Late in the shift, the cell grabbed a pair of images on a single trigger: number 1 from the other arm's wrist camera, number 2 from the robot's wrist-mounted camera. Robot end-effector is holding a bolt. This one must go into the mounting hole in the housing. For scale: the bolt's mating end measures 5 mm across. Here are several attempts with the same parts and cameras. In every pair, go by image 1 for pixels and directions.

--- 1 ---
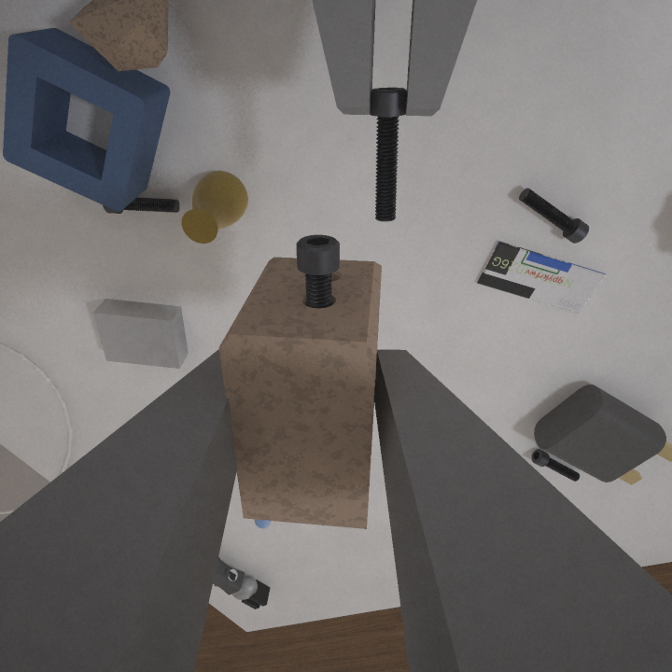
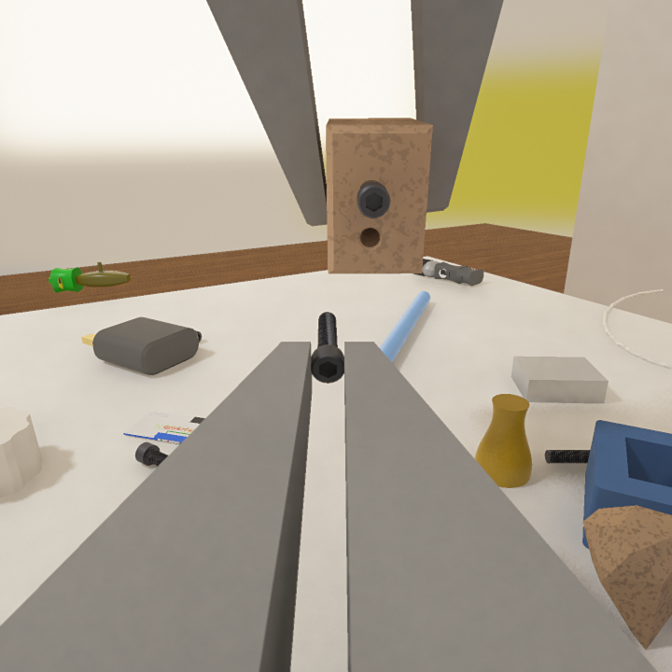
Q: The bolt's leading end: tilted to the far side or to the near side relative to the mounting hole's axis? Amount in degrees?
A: 0°

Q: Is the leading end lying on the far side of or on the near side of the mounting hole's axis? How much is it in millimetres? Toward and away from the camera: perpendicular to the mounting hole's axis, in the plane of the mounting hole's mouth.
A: Far side, 20.3 mm

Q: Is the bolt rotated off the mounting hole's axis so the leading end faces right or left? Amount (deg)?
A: Right, 2°

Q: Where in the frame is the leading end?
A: (385, 218)

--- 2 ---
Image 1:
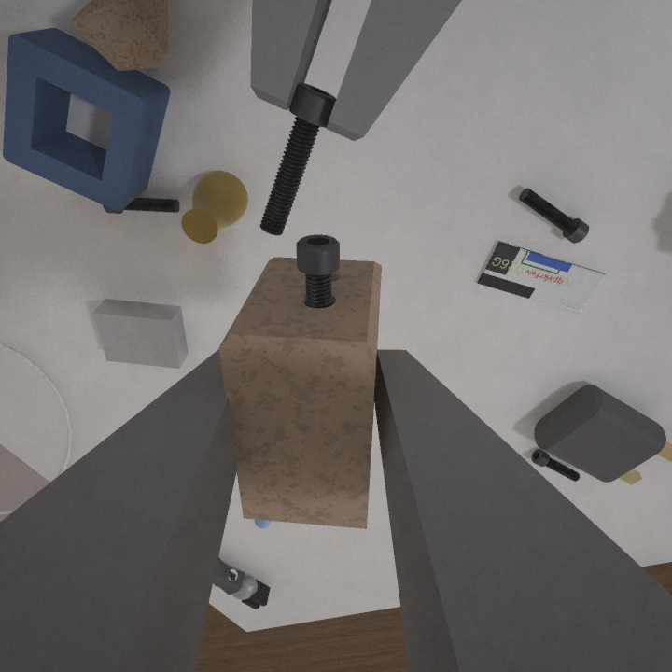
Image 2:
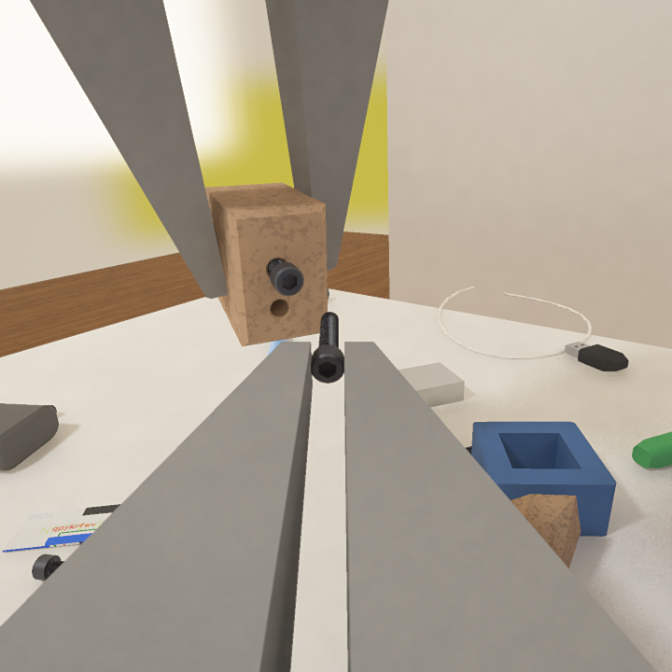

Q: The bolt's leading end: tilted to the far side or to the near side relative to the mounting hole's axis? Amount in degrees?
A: Far side, 3°

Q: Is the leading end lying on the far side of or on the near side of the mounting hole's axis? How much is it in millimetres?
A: Far side, 3.7 mm

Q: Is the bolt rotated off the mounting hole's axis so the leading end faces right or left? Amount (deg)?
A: Left, 21°

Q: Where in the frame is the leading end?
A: (271, 229)

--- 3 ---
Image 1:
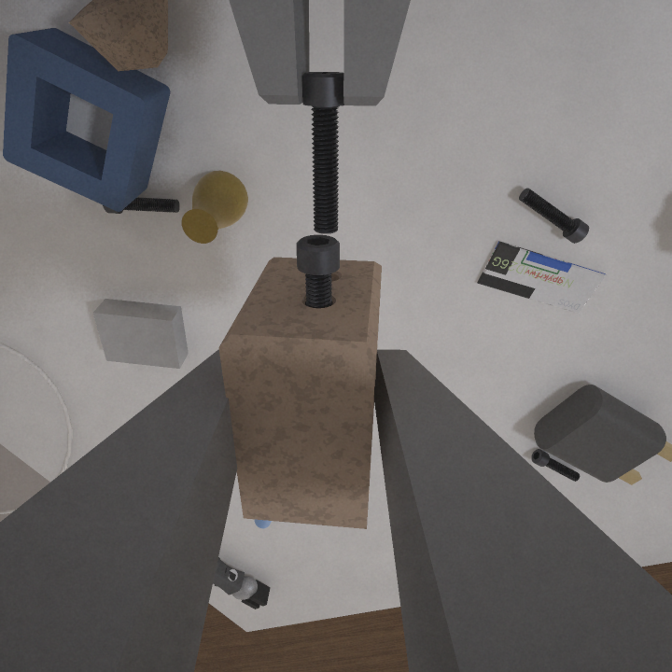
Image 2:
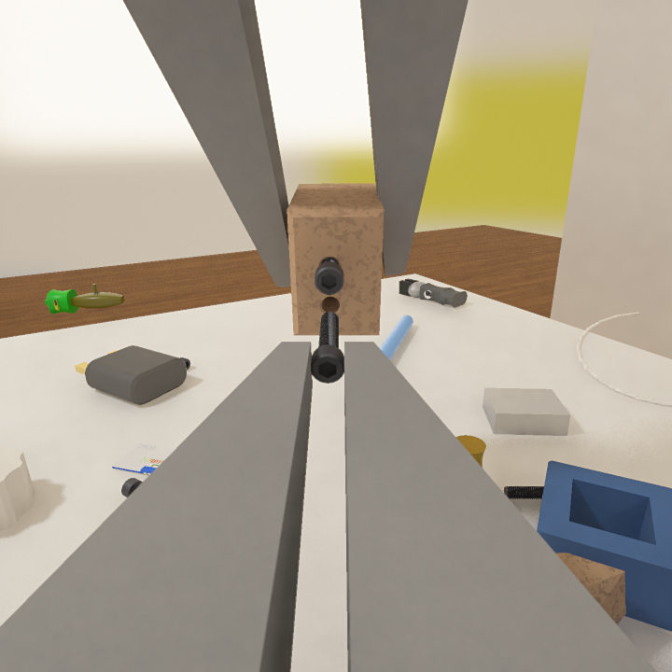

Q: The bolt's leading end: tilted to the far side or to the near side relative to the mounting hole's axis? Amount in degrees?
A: 0°

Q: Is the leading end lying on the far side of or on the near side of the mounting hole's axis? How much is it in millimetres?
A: 0.0 mm

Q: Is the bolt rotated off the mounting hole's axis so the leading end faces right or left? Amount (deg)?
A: 0°

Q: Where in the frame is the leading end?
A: (326, 230)
